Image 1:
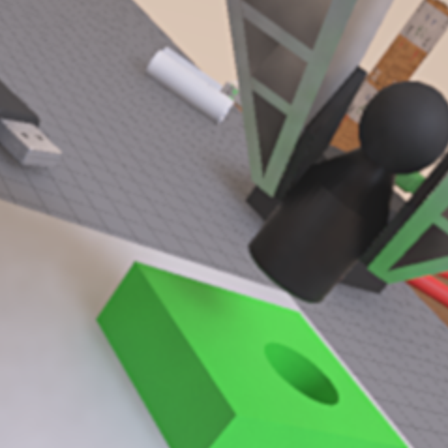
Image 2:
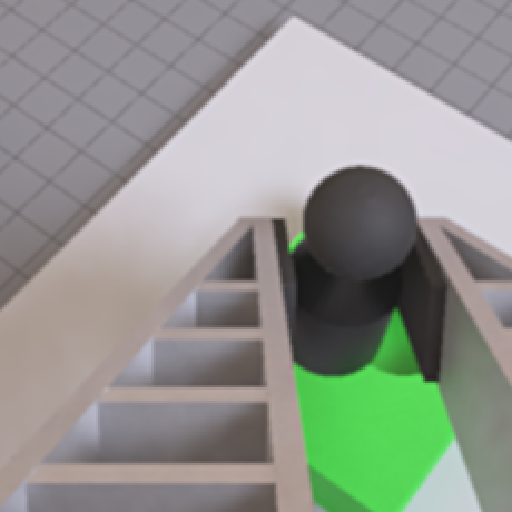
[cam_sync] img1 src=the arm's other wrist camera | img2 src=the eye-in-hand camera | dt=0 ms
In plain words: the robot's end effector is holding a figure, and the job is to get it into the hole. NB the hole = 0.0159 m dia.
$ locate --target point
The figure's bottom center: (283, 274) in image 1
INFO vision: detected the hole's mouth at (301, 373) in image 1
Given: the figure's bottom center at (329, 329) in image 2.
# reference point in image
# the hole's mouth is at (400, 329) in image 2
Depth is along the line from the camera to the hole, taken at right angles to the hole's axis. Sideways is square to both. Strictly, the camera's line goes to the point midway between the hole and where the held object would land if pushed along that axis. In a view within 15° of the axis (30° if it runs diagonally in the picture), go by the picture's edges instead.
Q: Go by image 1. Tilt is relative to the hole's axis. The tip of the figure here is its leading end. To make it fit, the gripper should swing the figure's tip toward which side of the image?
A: Right
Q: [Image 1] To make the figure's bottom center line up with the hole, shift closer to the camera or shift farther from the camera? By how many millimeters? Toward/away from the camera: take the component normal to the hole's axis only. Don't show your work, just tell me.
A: Farther, 7 mm
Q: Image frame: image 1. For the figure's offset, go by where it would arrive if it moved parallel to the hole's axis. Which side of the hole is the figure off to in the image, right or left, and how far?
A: Left, 13 mm
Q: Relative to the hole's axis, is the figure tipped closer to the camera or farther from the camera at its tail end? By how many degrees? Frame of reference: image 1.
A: 0°
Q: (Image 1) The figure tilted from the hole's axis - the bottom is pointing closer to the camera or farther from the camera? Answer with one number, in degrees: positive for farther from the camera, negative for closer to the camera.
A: 0
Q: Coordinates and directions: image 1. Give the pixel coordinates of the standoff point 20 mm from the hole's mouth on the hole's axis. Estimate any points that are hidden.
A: (376, 284)
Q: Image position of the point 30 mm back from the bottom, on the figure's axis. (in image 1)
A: (412, 120)
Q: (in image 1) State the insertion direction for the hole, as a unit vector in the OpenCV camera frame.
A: [-0.51, 0.73, 0.45]
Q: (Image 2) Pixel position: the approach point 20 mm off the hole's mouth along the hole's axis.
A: (420, 264)
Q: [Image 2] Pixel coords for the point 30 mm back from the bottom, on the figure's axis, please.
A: (361, 216)
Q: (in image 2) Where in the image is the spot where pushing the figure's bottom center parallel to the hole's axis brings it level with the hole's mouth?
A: (321, 371)
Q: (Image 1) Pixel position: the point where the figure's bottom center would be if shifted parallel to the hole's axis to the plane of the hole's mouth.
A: (233, 338)
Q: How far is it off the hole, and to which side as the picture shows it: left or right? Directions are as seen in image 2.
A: 10 mm to the left
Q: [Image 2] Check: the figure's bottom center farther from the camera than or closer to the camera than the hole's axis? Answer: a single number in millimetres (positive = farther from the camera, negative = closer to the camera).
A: -10
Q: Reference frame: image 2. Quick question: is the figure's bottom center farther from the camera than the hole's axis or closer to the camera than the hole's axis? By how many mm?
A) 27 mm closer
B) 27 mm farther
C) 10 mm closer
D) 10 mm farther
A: C
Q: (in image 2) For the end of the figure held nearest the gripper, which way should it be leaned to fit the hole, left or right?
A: left
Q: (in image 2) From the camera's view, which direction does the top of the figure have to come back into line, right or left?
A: Left
